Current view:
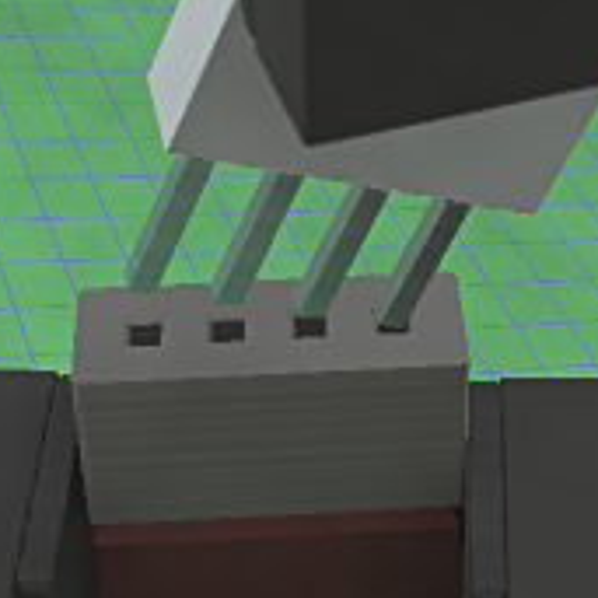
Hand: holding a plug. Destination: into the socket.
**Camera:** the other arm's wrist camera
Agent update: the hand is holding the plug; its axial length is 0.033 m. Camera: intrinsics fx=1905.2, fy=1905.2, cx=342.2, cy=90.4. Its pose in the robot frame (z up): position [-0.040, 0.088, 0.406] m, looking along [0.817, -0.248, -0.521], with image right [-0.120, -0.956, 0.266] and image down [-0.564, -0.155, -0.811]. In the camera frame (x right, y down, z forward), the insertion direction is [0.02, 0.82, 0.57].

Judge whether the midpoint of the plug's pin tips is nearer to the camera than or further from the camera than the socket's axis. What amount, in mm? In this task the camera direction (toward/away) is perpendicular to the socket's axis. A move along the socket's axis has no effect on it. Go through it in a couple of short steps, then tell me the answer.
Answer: Tip at (267, 301), socket at (269, 325)
Gap along the axis ≈ 8.2 mm
Pushed straight in, it lands at (272, 407)
Its miss has a component of 82.3 px nearer to the camera
Scale that way ≈ 11.48 px/mm
Offset = 82.3 / 11.48 = 7.2 mm
Answer: Nearer, 7.2 mm
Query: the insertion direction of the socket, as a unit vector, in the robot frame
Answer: [0.00, -0.29, -0.96]
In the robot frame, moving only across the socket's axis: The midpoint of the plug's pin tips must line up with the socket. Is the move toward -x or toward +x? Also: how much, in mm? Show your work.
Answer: Move to the right ≈ 0.1 mm, along [-0.05, -0.96, 0.29]
Move further from the camera ≈ 7.2 mm, along [1.00, -0.05, 0.02]
x: 0.1 × -0.05 + 7.2 × 1.0 = 7.2 mm
Answer: +x, 7.2 mm
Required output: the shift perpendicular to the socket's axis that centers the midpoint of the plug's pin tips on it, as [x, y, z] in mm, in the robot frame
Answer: [7.2, -0.4, 0.1]
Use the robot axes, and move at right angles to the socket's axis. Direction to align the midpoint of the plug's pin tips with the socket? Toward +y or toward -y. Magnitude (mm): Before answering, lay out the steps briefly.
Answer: Move to the right ≈ 0.1 mm, along [-0.05, -0.96, 0.29]
Move further from the camera ≈ 7.2 mm, along [1.00, -0.05, 0.02]
y: 0.1 × -0.96 + 7.2 × -0.05 = -0.5 mm
Answer: -y, 0.5 mm
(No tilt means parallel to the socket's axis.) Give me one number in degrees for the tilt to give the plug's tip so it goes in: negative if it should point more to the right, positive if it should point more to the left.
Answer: -24°
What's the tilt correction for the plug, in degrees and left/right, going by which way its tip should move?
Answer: 24° right
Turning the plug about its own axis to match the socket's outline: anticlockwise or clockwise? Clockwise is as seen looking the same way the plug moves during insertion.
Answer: Clockwise
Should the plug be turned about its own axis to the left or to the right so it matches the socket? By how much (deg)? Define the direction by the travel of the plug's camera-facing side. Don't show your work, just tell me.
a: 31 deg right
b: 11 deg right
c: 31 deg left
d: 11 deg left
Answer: d
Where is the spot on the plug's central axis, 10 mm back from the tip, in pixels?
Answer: (335, 166)
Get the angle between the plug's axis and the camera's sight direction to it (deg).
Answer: 53 deg
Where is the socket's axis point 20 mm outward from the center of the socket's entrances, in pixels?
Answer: (254, 54)
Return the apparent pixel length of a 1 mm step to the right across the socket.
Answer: 16.3
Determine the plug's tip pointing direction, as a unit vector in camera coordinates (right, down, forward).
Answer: [-0.38, 0.77, 0.51]
